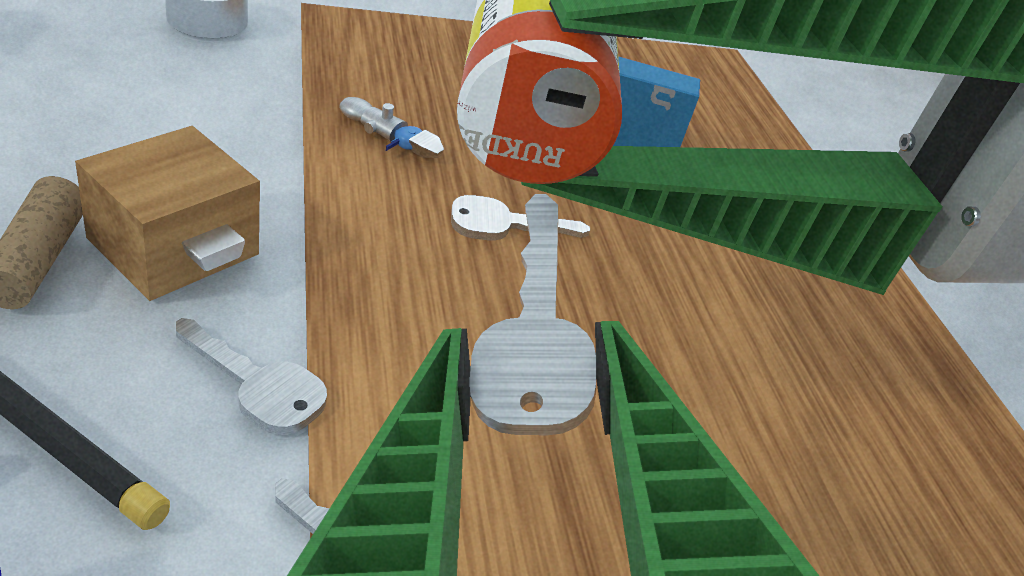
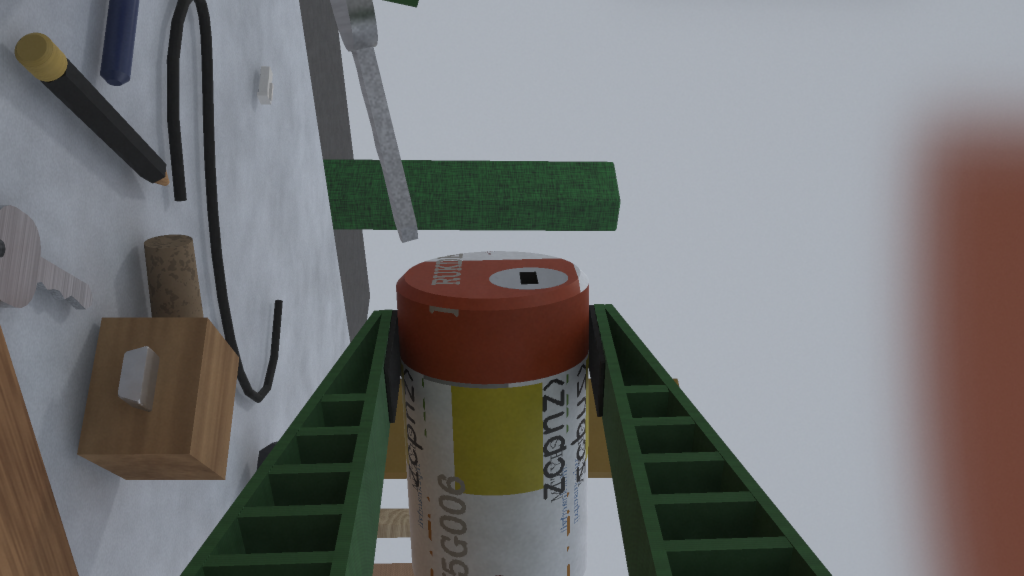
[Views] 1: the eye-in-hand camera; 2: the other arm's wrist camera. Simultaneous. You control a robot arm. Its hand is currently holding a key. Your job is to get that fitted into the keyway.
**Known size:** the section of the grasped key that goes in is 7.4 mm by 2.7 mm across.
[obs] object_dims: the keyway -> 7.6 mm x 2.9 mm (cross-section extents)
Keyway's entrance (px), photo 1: (565, 98)
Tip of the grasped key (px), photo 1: (540, 198)
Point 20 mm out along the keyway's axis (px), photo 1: (564, 155)
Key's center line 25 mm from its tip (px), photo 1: (536, 295)
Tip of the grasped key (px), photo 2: (409, 239)
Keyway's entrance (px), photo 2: (528, 278)
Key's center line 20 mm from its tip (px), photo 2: (379, 120)
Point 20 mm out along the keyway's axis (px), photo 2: (527, 159)
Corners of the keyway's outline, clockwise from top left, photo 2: (519, 272), (536, 271), (538, 284), (520, 284)
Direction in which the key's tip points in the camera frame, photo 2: [0.20, 0.93, 0.32]
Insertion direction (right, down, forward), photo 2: [0.02, 0.96, 0.28]
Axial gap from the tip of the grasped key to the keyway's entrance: 7.1 mm
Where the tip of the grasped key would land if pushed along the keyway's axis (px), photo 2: (411, 280)
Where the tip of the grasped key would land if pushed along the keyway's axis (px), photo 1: (541, 178)

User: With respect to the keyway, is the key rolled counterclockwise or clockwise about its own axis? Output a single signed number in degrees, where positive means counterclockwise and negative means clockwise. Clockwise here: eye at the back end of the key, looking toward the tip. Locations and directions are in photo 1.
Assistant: 15

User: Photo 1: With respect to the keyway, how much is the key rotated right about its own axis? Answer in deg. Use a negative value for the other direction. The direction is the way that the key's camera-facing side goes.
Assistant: -15

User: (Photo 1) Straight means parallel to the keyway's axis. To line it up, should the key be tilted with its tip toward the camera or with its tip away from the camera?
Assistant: Tilt it 11° with its tip away from the camera.

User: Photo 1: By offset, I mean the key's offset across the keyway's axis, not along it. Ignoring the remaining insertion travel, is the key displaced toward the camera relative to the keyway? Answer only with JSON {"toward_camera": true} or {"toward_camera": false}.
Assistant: {"toward_camera": false}

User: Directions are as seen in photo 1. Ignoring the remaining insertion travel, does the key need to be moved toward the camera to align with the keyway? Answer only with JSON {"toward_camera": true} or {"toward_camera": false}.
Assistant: {"toward_camera": true}
